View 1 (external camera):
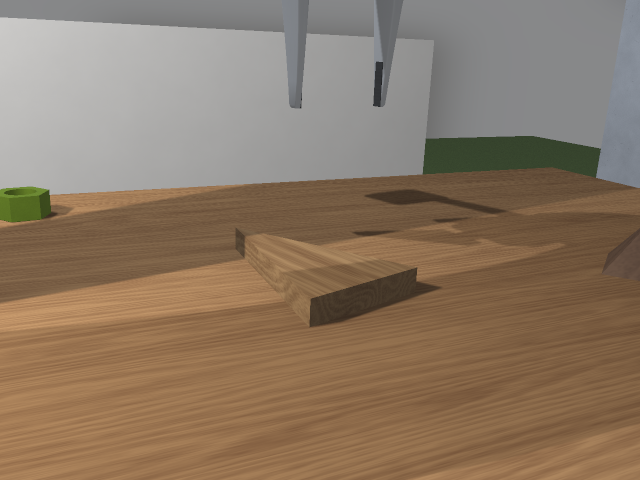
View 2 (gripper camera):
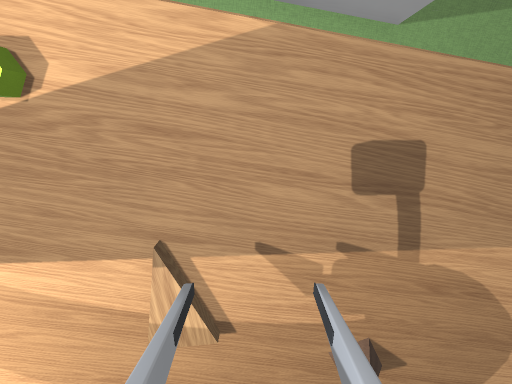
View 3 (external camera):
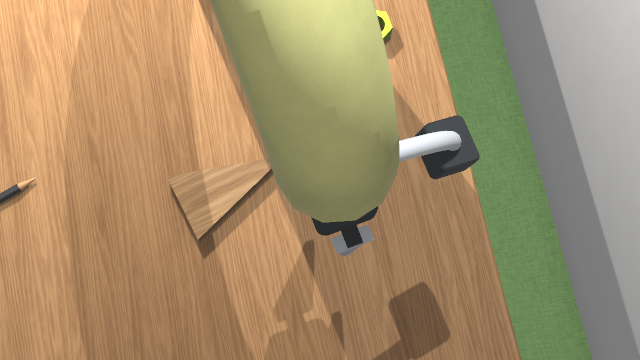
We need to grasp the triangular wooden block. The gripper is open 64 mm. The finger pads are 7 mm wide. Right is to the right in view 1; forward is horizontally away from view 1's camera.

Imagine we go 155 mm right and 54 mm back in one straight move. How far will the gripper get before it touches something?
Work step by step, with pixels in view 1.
Path of the gripper's tip: (339, 107) to (603, 124)
Height above the table: 83 mm to 83 mm
Nothing is in the way.
Answer: All the way
